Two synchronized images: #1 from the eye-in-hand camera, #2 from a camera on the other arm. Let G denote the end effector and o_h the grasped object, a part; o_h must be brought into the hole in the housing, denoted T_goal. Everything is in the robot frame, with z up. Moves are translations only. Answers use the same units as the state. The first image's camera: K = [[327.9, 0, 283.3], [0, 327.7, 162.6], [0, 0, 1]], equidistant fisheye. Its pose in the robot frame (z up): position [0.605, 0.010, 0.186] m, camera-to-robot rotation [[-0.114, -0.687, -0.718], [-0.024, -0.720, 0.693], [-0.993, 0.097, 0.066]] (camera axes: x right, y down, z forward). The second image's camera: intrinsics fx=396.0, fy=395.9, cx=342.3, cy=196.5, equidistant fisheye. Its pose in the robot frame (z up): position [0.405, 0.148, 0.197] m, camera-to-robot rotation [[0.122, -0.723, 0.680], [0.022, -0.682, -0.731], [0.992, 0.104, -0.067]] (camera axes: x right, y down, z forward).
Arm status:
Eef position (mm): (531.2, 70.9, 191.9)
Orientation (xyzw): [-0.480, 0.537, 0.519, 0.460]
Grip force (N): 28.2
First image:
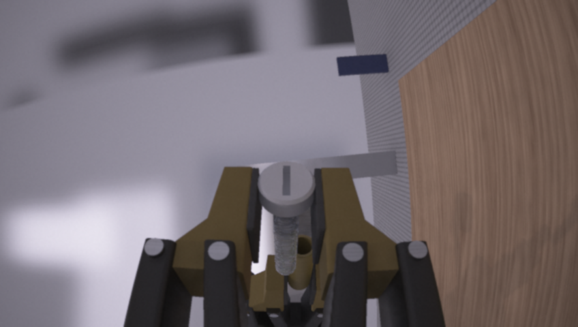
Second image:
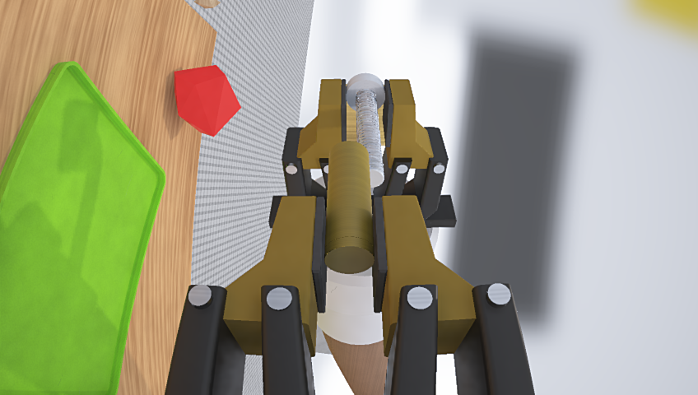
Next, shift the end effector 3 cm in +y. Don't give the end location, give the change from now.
(0.0, 30.0, 0.0)

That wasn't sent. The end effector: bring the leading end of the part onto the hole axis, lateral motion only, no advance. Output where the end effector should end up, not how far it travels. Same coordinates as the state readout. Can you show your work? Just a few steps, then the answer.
Now at (531.2, 70.9, 191.9)
Move by (-0.8, 9.3, -6.9)
x: 531.2 - 0.8 = 530.4
y: 70.9 + 9.3 = 80.2
z: 191.9 - 6.9 = 185.0
=> (530.4, 80.2, 185.0)
